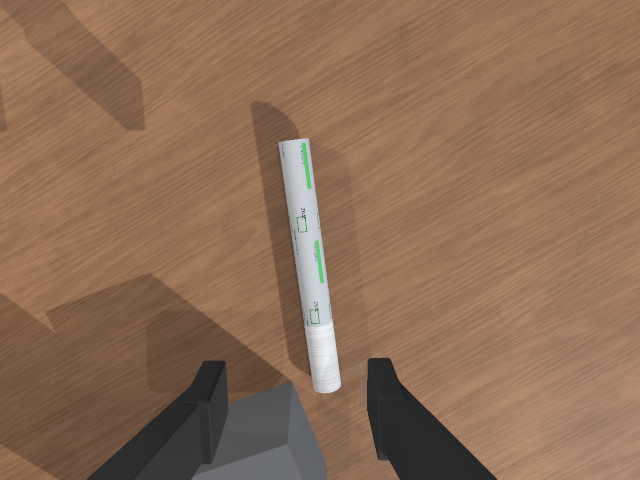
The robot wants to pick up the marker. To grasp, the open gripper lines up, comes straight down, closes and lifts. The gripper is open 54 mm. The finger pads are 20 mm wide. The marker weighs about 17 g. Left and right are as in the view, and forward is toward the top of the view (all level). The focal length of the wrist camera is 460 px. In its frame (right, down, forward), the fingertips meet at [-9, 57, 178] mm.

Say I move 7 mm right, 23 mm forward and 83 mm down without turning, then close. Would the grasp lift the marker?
Yes.

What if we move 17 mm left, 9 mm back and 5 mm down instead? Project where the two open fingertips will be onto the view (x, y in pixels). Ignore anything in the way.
[189, 401] and [324, 399]

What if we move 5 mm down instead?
[229, 381] and [365, 379]

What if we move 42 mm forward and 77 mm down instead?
[250, 241] and [351, 240]

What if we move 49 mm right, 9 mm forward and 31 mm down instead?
[348, 333] and [467, 331]

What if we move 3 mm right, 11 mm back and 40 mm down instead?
[250, 367] and [363, 365]

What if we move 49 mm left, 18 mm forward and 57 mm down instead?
[148, 297] and [256, 295]

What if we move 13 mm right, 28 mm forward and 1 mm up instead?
[260, 318] and [404, 316]
